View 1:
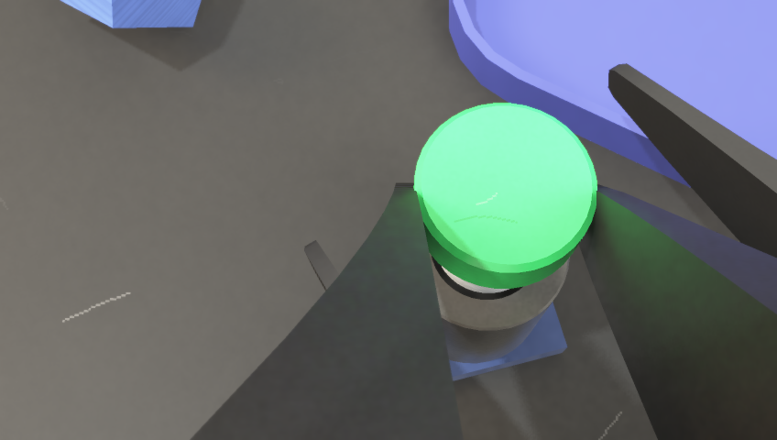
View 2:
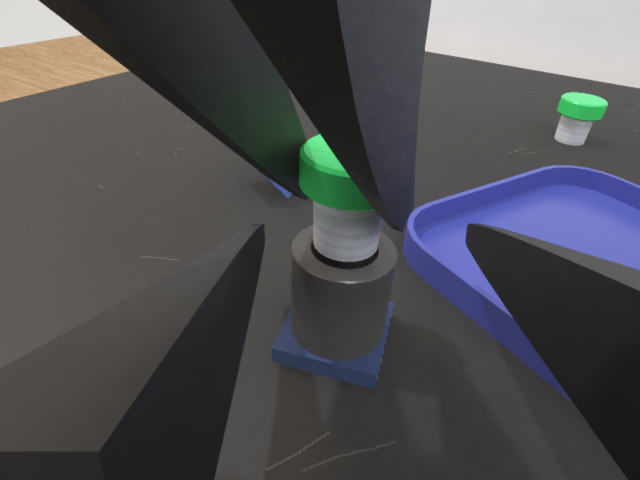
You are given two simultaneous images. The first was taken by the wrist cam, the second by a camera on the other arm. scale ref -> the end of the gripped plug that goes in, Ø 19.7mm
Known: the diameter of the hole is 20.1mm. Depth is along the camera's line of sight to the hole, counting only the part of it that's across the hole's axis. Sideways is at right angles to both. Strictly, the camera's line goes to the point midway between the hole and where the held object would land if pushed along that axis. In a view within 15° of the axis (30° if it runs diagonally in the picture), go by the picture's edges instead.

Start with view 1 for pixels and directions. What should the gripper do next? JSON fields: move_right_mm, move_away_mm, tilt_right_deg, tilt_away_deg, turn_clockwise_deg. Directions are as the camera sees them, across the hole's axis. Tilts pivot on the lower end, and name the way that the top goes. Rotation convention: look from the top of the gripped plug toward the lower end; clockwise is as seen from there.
{"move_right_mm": 0.0, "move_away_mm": -0.1, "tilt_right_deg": 0, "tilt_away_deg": 0, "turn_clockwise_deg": 0}
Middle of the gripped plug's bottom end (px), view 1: (486, 242)
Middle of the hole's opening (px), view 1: (485, 246)
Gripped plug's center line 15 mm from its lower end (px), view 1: (496, 214)
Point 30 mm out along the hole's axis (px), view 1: (507, 185)
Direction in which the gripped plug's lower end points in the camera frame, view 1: [0.00, 0.34, 0.94]
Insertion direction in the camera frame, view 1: [-0.01, 0.34, 0.94]
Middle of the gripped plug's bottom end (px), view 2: (345, 242)
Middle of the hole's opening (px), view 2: (344, 247)
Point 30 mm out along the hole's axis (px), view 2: (354, 152)
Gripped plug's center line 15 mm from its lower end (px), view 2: (349, 196)
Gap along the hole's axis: 2.1 mm
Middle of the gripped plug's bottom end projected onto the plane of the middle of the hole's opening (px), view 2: (344, 247)
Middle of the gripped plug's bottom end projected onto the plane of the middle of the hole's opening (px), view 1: (485, 246)
